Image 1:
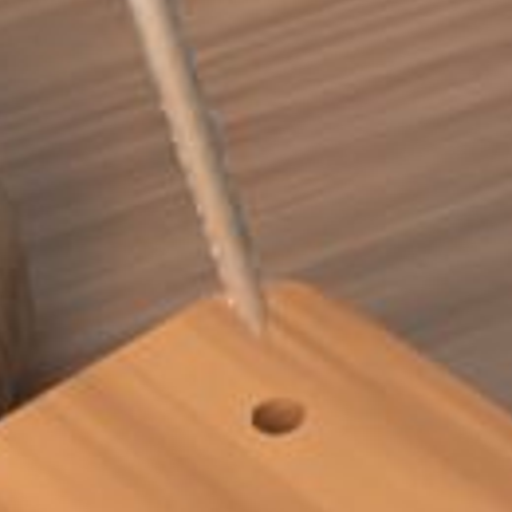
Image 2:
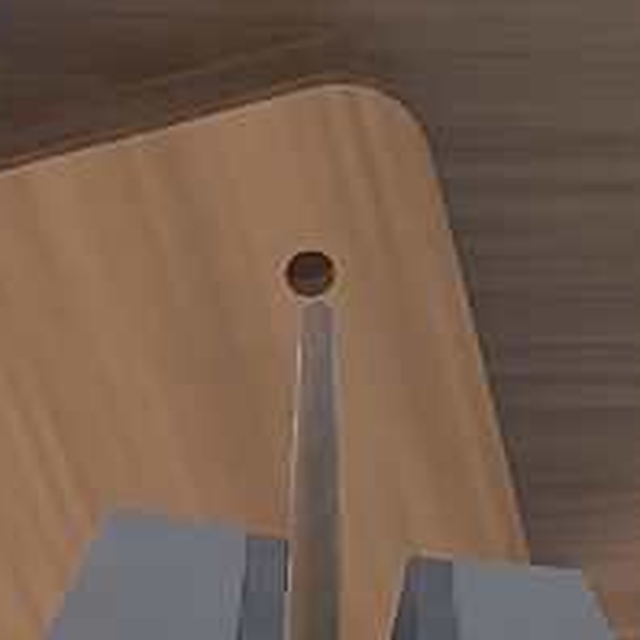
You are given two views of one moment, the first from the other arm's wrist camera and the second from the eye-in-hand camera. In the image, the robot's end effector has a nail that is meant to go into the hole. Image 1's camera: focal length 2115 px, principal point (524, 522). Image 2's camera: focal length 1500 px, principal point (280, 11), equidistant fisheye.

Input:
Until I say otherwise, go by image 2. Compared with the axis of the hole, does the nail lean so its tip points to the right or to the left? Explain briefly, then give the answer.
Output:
Tip at (318, 302)
30 mm back along its center line: (316, 459)
If it were straight, that would be at (352, 479)
The difference has a component of 32.2 px to the left
At about 14.97 px/mm, that's 32.2 / 14.97 = 2.2 mm
Its tail end leans asin(2.2 / 30) = 4° that way, so its tip points to the right
Final answer: Right
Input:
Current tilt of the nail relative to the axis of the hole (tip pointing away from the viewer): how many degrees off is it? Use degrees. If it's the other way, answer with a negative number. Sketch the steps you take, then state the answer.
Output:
If it were straight, the nail would be seen about 24° from end-on
It's seen about 21° from end-on
Its tail end leans 24 - 21 = 3° toward the viewer, so its tip points away from the viewer
Final answer: 3
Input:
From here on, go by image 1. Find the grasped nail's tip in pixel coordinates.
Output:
(262, 340)
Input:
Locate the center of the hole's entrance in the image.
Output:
(278, 415)
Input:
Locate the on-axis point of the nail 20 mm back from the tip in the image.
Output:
(195, 136)
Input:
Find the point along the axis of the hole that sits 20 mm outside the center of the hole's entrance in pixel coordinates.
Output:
(239, 223)
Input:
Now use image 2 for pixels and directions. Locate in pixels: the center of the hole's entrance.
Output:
(310, 273)
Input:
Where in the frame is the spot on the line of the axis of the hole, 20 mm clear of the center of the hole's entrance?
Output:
(329, 371)
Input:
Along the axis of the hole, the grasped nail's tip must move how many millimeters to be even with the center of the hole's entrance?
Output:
7.8 mm
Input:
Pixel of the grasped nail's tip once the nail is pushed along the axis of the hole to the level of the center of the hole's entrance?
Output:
(311, 267)
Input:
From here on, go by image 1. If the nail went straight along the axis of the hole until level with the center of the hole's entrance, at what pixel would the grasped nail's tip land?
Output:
(276, 411)
